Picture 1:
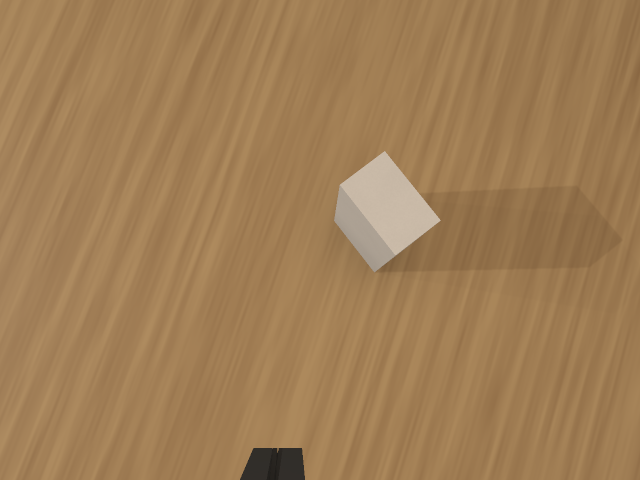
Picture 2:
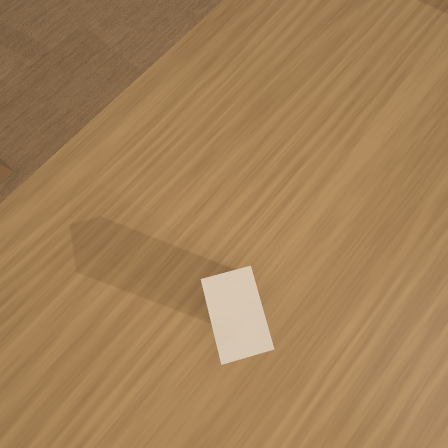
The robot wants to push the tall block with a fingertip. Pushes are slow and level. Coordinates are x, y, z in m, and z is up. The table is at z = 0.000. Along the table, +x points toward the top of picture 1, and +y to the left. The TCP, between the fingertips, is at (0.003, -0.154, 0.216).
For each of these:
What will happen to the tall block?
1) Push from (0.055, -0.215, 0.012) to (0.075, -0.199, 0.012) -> It slides, and turns clockwise by about 15° (seen from above).
